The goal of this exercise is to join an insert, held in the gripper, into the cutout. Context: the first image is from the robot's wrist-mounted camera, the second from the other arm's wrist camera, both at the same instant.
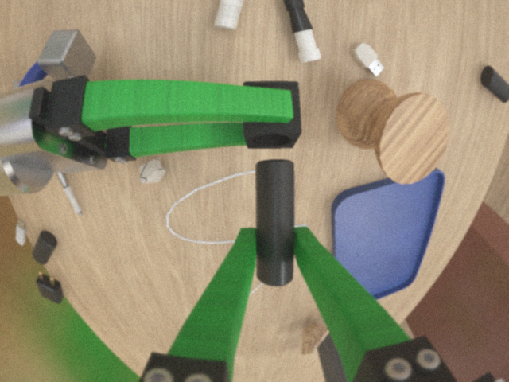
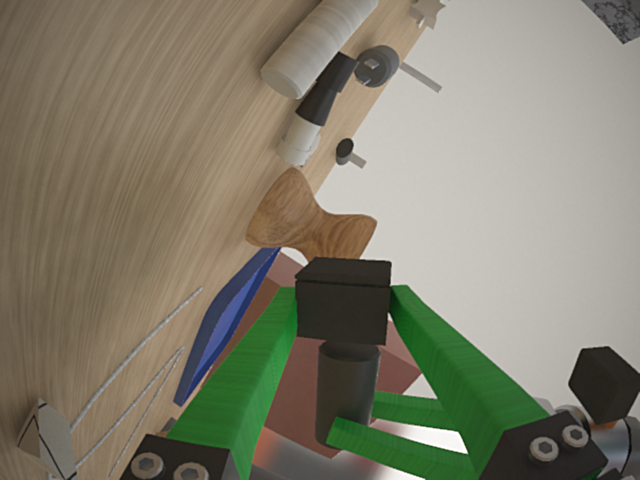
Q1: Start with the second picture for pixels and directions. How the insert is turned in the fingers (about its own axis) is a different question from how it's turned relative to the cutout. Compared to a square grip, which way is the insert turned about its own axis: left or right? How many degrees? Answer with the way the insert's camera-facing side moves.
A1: 5° right
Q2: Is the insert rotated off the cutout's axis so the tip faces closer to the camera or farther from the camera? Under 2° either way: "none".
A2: none
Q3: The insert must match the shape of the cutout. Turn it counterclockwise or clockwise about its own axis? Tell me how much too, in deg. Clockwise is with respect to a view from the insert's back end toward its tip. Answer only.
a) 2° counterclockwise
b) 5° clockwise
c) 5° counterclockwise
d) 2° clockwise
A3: c
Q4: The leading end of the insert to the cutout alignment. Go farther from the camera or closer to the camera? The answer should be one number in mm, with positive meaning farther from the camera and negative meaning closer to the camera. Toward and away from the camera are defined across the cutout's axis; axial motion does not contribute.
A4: -1.1
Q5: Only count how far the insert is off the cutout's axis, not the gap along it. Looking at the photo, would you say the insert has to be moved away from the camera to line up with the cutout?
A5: No
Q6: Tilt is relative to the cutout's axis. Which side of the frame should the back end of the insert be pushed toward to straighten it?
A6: Right
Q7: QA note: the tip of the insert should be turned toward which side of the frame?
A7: Left
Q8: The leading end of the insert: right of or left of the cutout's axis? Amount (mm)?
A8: 2.2 mm right
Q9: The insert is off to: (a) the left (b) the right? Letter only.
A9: b
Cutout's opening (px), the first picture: (271, 141)
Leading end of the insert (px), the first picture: (274, 162)
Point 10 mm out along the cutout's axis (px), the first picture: (271, 160)
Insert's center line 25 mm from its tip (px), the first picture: (274, 211)
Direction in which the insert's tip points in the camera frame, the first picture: [-0.01, -1.00, -0.01]
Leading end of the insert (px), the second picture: (350, 347)
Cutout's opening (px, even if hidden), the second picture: (345, 326)
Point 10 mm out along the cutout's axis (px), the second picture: (345, 346)
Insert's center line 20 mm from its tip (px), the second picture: (346, 382)
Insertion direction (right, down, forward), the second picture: [0.00, -0.98, -0.18]
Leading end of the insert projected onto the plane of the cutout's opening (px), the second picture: (351, 325)
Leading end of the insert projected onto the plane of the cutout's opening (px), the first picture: (274, 140)
